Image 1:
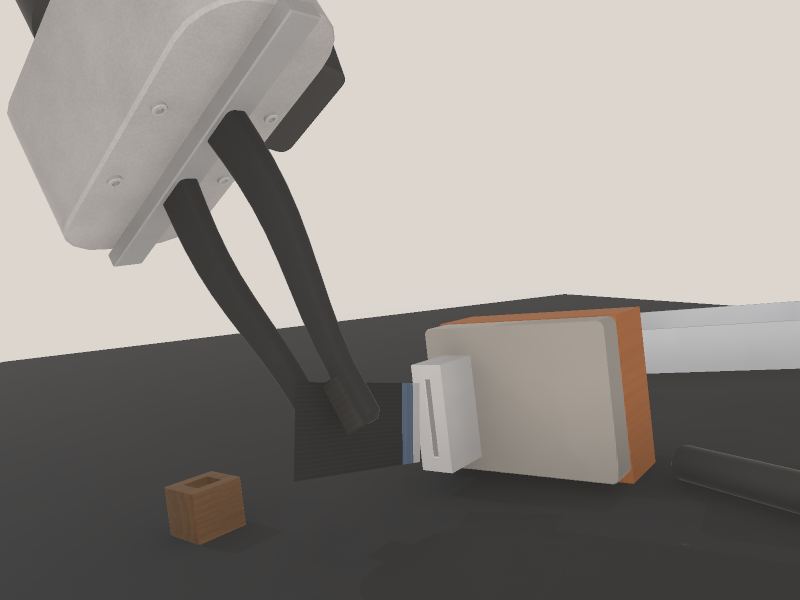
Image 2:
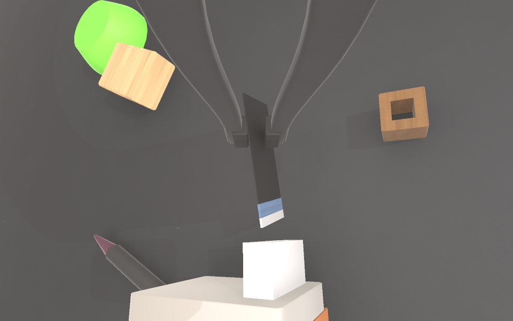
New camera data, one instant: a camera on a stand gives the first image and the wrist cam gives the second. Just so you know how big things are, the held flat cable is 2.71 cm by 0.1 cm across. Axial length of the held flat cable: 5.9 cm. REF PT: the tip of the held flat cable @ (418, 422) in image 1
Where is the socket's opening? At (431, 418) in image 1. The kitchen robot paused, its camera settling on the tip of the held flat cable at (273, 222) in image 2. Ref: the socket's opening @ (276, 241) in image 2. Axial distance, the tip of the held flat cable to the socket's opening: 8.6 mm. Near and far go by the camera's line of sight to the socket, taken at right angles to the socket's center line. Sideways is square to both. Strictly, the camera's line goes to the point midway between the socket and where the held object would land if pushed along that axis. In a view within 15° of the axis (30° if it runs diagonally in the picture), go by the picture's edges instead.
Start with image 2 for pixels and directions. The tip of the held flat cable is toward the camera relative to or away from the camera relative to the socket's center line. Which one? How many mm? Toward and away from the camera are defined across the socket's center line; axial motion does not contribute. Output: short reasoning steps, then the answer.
Image 2: leading end at (273, 222), socket at (276, 241)
Image 1: leading end at (418, 422), socket at (431, 418)
Let g be the gap along the axis, d the offset away from image 2's camera, and s the offset to the right in image 2
s ≈ -0.9 mm
In image 2 it looks 8.6 mm out along the axis: 1.0 g + 0.02 d = 8.6
In image 1 it looks -0.6 mm across the axis (down is positive): 1.0 d + 0.05 s = -0.6
Solving: g = 8.6 mm, d = -0.6 mm
=> Toward, 0.6 mm

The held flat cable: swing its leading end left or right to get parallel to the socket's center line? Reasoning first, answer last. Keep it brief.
Leading end at (273, 222)
50 mm back along its center line: (258, 118)
If it were straight, that would be at (269, 122)
The difference has a component of 10.7 px left
At about 2.0 px/mm, that's 10.7 / 2.0 = 5.4 mm
Its back end leans asin(5.4 / 50) = 6° that way, so its leading end points right
=> Left

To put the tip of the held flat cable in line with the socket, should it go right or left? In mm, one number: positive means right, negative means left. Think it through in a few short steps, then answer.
Leading end at (273, 222), socket at (276, 241)
Gap along the axis ≈ 8.6 mm
Pushed straight in, it lands at (274, 241)
Its miss has a component of 2.0 px left
Scale that way ≈ 2.17 px/mm
Offset = 2.0 / 2.17 = 0.9 mm
=> +0.9

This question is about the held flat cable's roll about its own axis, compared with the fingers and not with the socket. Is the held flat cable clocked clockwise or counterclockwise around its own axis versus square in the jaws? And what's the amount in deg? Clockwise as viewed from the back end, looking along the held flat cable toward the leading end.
Clockwise, 25°

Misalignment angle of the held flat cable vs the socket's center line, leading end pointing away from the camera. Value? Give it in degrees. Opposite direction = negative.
+10

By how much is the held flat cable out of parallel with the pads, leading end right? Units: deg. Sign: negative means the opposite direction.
+8
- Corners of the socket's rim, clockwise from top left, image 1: (424, 379), (429, 380), (438, 457), (433, 456)
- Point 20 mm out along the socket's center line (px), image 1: (397, 433)
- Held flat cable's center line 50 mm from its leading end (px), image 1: (318, 429)
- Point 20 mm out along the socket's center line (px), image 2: (274, 197)
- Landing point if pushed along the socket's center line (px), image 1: (432, 416)
